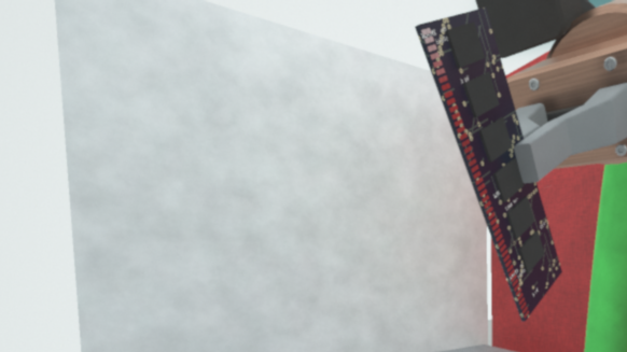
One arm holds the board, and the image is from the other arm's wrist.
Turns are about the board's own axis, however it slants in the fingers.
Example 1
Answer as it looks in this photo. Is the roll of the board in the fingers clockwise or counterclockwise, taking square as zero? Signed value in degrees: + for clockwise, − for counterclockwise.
-3
